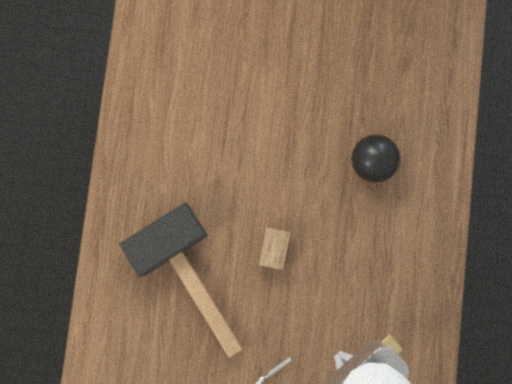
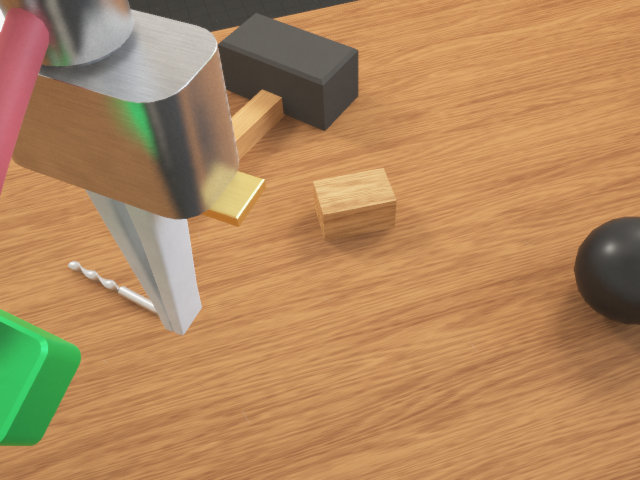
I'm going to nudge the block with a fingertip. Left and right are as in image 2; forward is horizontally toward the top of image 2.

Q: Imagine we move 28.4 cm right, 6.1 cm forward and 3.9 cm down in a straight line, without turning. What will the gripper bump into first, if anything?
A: The ball
